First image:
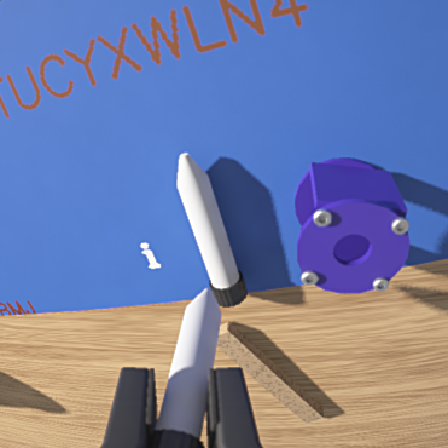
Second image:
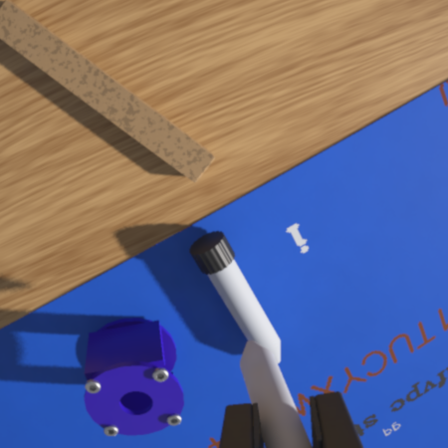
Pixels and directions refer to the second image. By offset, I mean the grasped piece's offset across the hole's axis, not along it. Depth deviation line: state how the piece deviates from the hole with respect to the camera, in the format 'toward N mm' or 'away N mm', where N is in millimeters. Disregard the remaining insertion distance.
toward 19.8 mm
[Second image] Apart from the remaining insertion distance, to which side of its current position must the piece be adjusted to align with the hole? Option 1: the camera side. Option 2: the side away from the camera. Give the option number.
2
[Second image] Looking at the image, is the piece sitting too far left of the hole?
No
